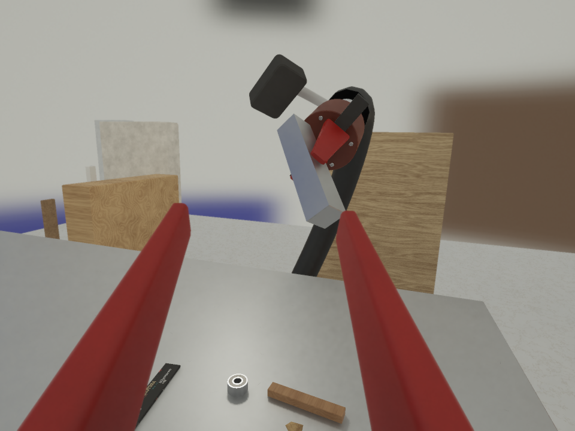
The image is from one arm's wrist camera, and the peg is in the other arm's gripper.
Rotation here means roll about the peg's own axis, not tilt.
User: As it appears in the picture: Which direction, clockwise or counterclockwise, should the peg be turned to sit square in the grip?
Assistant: counterclockwise
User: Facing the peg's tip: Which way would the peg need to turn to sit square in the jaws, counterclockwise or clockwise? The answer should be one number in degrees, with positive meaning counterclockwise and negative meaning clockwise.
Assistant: 10
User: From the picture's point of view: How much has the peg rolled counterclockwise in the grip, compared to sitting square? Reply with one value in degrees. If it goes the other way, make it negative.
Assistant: -10
